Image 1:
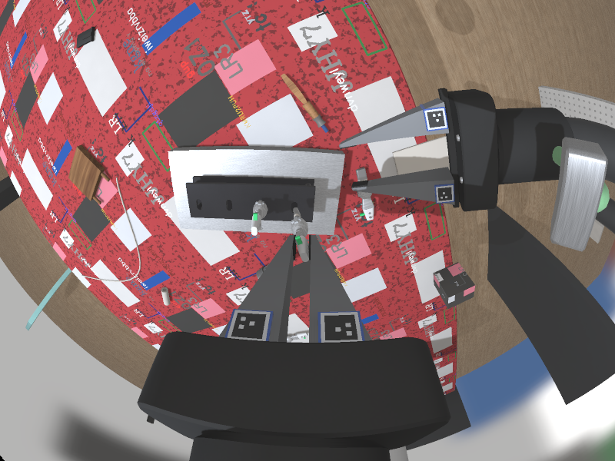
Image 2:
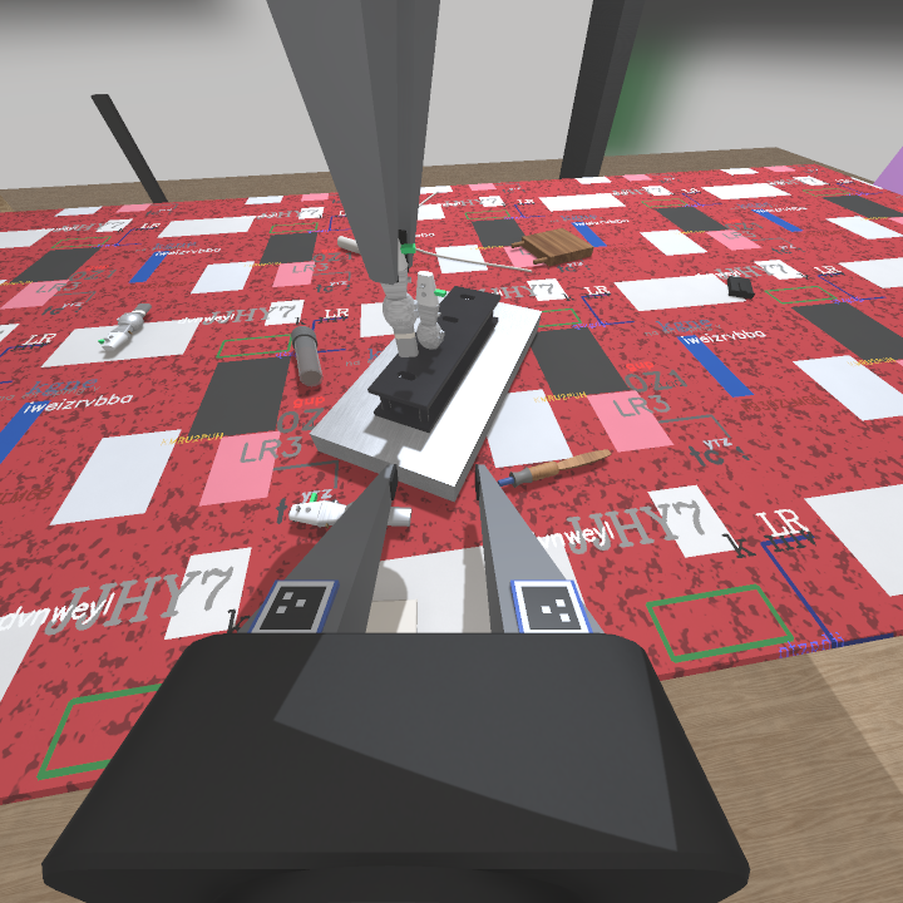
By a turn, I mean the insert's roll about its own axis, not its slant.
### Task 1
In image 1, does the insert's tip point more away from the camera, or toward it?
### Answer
Away
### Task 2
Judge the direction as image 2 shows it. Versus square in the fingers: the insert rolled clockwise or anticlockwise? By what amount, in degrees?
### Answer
Anticlockwise, 19°
